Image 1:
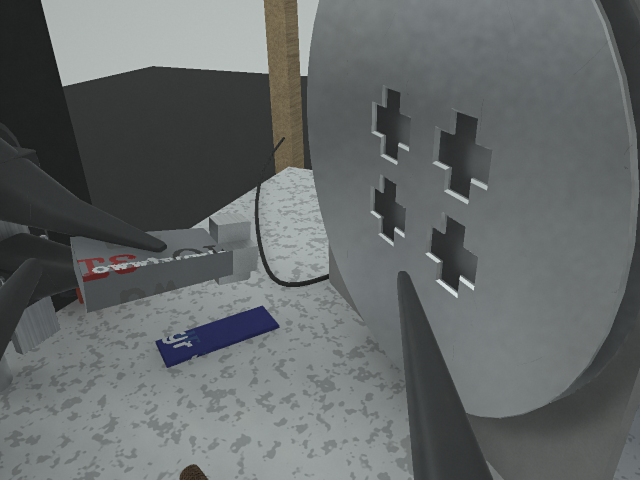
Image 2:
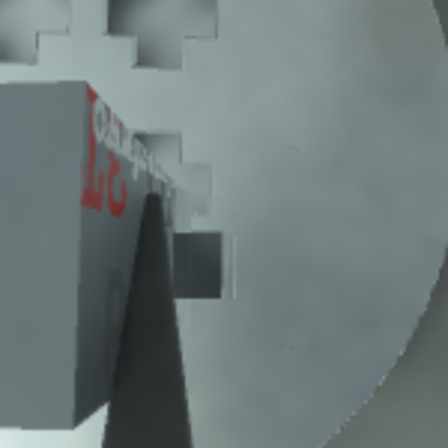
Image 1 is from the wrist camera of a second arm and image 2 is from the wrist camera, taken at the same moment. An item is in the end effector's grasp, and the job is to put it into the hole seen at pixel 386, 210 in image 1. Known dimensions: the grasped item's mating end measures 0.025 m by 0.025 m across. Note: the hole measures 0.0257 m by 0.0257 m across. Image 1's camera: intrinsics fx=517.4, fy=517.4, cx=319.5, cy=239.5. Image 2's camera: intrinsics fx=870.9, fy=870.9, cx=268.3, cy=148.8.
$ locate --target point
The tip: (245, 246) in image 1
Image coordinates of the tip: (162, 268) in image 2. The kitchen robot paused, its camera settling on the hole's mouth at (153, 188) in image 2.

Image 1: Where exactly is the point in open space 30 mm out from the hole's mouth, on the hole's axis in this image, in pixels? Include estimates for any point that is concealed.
(319, 225)
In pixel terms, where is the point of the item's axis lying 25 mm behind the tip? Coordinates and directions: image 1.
(183, 255)
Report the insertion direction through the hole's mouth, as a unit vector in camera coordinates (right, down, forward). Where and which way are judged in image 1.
[0.91, -0.21, 0.35]
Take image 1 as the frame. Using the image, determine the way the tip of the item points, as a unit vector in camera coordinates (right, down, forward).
[0.87, -0.14, 0.48]
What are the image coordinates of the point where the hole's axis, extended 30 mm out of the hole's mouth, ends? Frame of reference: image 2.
(133, 185)
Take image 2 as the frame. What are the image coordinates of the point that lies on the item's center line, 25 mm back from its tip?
(119, 263)
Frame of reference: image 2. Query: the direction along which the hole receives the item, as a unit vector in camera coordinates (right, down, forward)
[0.00, 0.06, 1.00]
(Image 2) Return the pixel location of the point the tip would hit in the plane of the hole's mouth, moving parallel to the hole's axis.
(192, 250)
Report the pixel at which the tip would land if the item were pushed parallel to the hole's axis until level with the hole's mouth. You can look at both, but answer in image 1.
(369, 218)
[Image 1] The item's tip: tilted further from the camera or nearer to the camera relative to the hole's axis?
further
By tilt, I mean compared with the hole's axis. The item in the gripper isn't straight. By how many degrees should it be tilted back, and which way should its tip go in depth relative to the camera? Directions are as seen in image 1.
8°, tip toward the camera
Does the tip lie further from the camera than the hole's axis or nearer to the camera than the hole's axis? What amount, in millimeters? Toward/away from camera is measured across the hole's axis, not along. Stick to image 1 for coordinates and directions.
17.1 mm further
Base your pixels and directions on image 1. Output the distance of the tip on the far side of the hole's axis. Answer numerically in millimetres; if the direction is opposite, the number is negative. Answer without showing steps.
17.1
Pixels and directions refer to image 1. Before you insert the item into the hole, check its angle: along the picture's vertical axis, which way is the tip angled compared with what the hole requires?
Down
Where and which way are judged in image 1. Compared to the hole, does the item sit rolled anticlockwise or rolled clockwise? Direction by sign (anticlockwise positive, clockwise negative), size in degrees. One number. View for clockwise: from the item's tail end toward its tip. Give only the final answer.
2
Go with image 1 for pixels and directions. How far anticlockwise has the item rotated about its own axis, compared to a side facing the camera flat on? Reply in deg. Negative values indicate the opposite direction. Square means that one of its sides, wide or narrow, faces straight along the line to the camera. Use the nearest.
-25
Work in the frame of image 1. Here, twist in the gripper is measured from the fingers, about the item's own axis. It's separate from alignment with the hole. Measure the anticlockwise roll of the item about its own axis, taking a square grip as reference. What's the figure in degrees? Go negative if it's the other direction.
2
